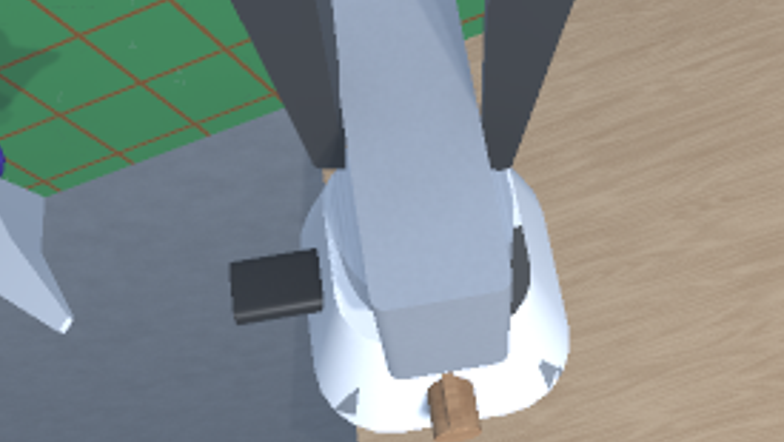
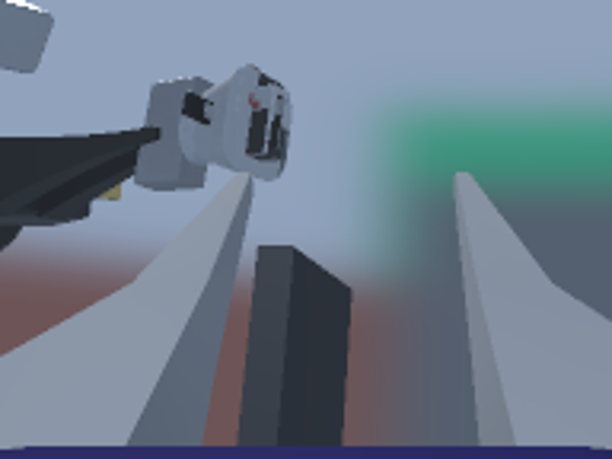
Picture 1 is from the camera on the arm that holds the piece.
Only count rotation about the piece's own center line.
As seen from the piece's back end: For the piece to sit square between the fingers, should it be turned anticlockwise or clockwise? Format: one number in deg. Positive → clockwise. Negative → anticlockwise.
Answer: 10
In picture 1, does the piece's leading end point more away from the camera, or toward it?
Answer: Away
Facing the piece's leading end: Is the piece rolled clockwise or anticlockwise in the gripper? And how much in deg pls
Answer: Clockwise, 10°
